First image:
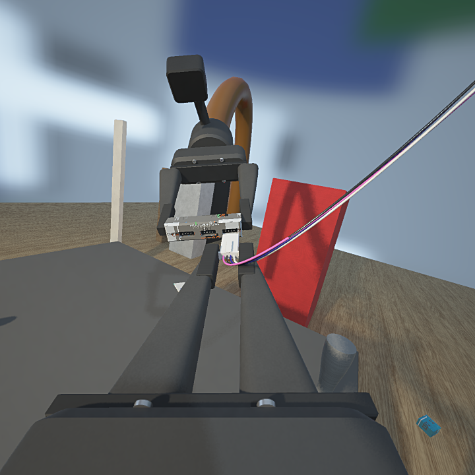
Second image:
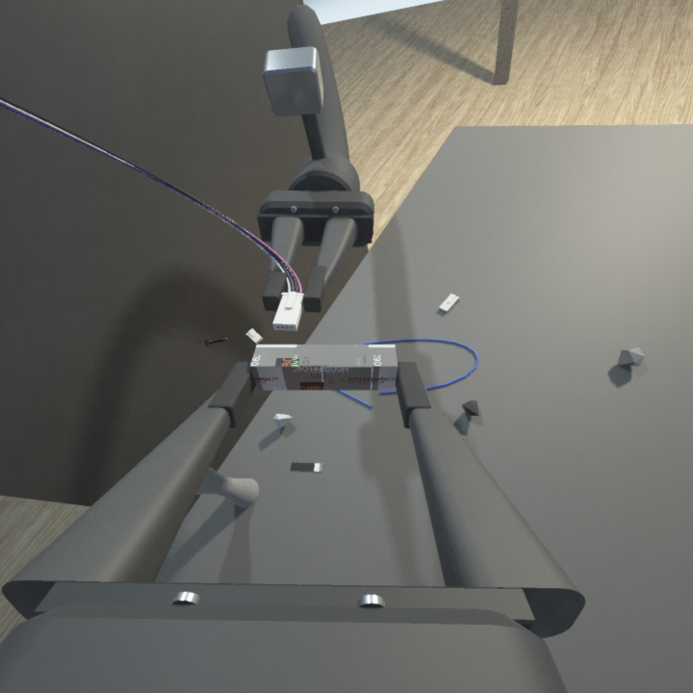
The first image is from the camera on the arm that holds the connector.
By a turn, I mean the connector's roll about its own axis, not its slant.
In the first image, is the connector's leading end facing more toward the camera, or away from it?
away
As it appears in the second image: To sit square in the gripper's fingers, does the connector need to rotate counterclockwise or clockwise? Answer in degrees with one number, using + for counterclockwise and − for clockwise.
+1
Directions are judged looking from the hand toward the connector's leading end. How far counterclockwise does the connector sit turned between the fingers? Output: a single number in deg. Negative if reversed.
+1
